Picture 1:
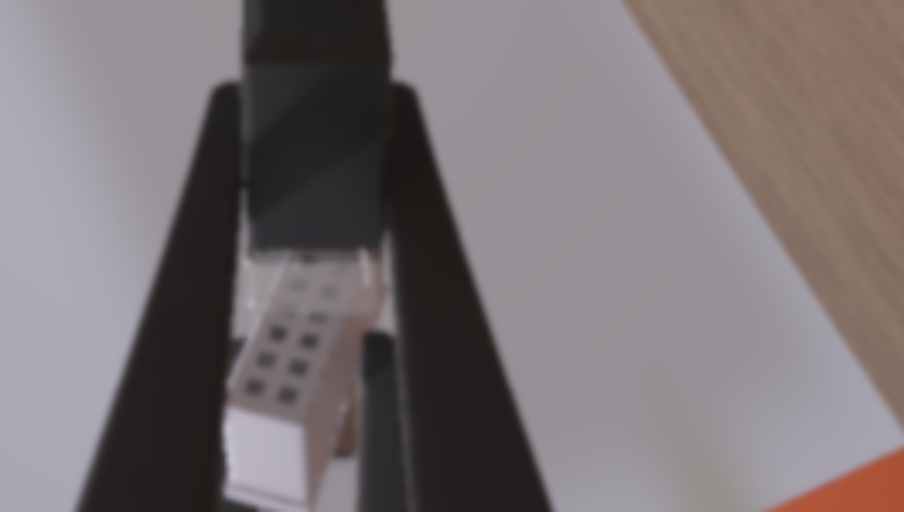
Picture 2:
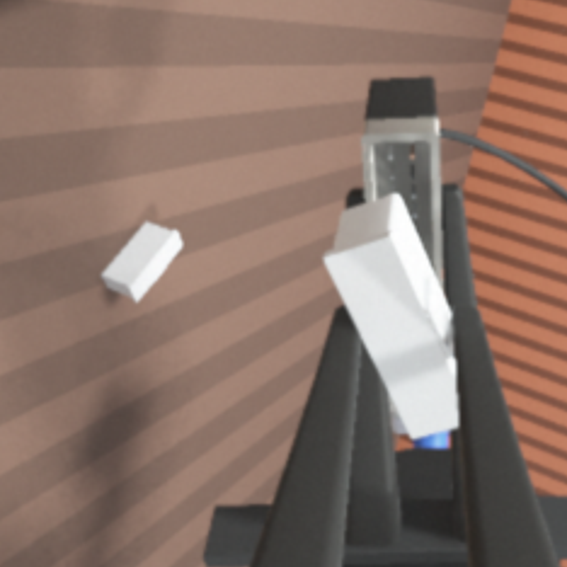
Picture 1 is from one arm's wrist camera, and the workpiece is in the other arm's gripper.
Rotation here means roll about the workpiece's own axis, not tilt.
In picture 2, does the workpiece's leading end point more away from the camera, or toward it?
Away
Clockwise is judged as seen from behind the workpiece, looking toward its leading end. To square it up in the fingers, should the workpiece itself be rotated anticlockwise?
No
